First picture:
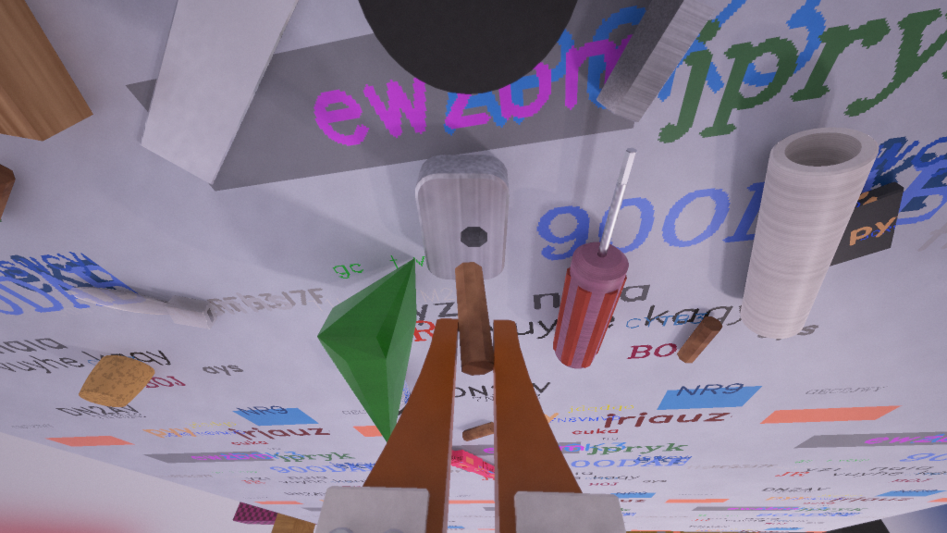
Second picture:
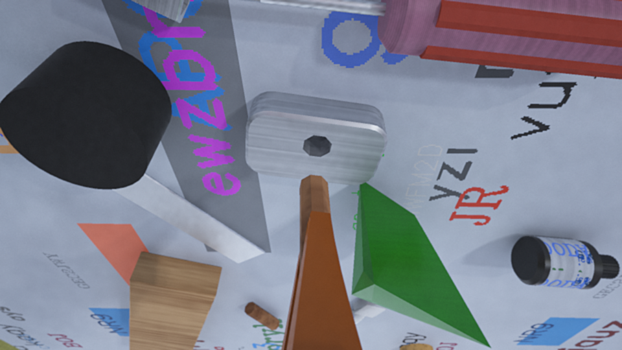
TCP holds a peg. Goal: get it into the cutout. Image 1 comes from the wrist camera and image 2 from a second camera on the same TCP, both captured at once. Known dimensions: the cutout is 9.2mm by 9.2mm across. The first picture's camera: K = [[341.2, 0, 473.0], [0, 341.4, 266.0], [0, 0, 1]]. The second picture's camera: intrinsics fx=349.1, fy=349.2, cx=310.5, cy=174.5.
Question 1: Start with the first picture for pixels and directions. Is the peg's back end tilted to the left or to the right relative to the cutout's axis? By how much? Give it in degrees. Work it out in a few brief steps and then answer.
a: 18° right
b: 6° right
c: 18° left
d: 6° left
Tip at [468, 270]
30 mm back along its center line: [477, 362]
If it were straight, that would be at [464, 360]
The difference has a component of 13.4 px to the right
At about 4.09 px/mm, that's 13.4 / 4.09 = 3.3 mm
Its back end leans asin(3.3 / 30) = 6° that way, so its tip points to the left
Answer: b
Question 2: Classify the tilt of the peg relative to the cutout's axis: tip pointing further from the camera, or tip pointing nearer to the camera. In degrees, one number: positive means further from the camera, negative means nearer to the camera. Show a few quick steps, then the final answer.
If it were straight, the peg would be seen about 47° from end-on
It's seen about 49° from end-on
Its back end leans 49 - 47 = 2° further from the camera, so its tip points nearer to the camera
Answer: -2
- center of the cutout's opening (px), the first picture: [473, 237]
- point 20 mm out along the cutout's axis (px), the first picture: [472, 282]
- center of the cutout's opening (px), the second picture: [317, 146]
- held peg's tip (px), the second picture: [313, 184]
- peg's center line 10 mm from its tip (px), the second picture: [314, 208]
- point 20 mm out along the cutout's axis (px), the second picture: [316, 192]
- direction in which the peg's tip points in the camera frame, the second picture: [-0.03, -0.65, 0.76]
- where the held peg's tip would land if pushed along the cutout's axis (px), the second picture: [314, 149]
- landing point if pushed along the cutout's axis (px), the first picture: [470, 235]
